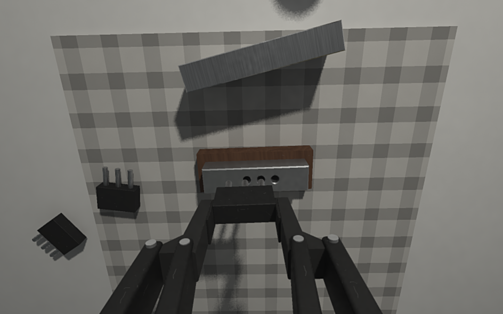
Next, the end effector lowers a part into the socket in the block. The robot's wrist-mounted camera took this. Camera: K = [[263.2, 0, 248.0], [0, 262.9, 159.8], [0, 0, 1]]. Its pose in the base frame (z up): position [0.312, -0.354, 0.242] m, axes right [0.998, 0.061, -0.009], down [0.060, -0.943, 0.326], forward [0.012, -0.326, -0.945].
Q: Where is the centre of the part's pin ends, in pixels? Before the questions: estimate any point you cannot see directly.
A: (244, 182)
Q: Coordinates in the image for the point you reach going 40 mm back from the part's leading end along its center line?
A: (244, 211)
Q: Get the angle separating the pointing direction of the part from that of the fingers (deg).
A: 4°
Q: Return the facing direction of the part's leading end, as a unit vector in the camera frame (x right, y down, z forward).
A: [-0.01, -0.37, 0.93]
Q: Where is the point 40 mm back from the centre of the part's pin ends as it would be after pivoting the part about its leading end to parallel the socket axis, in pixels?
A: (243, 209)
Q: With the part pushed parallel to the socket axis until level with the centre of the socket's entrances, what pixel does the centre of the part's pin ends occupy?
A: (245, 169)
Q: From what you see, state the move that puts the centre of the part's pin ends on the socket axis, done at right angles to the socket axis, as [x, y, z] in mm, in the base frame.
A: [13.6, -8.4, 0.0]
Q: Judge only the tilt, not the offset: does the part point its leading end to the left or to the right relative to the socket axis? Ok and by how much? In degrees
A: Left, 1°
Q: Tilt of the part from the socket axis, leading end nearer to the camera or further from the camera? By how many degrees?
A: Nearer, 2°
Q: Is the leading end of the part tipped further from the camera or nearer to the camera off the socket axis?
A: Nearer
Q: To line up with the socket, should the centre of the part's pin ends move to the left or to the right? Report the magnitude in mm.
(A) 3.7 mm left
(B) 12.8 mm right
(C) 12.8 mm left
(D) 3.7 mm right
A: B
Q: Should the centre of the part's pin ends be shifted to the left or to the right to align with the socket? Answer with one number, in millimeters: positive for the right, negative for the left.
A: 12.8
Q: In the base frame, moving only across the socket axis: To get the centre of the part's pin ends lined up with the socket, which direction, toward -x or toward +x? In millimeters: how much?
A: +x, 13.6 mm
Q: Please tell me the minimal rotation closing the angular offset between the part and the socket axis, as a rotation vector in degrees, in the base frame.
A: [-2, -1, 0]
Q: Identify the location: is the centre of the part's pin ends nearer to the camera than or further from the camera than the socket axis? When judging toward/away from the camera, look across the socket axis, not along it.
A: Nearer
